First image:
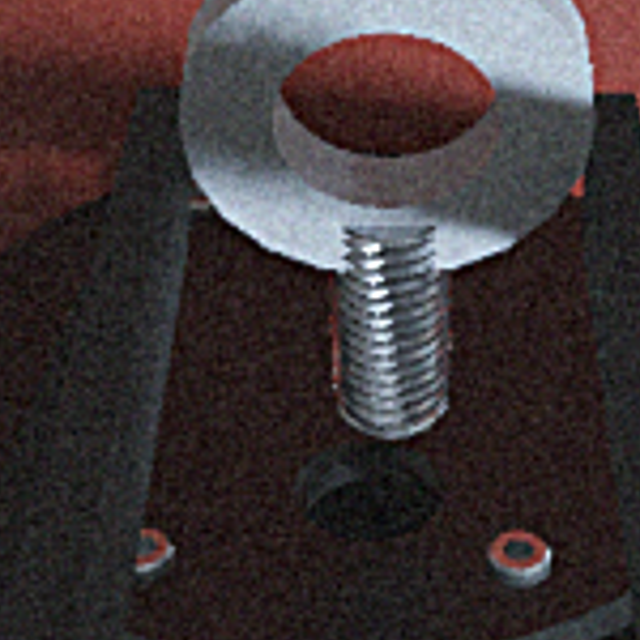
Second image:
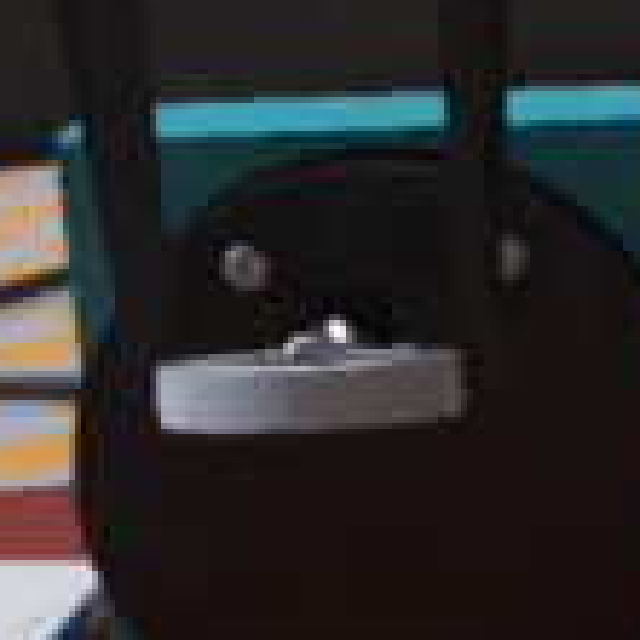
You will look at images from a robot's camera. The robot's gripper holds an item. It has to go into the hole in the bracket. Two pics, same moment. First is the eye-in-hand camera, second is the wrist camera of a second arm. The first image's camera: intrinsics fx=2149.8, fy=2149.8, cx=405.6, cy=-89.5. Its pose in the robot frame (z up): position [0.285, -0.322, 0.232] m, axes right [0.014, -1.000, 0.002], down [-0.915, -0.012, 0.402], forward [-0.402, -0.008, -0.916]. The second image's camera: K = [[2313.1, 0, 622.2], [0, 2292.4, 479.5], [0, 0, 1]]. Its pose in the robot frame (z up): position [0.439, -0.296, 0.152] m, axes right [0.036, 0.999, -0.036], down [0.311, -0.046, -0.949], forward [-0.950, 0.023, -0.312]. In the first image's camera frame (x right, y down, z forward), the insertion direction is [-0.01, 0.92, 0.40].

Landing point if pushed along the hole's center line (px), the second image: (340, 345)
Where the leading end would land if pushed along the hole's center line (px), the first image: (390, 483)
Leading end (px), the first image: (391, 396)
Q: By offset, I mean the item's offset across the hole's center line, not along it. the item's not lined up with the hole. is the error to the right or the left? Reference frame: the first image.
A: to the right
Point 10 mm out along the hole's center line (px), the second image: (348, 359)
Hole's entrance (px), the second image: (355, 338)
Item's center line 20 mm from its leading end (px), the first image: (389, 223)
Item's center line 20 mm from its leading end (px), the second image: (321, 377)
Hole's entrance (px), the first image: (369, 488)
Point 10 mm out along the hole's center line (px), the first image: (370, 393)
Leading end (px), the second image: (334, 364)
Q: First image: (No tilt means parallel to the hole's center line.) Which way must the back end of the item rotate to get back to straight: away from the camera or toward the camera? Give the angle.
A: Away from the camera, 11°
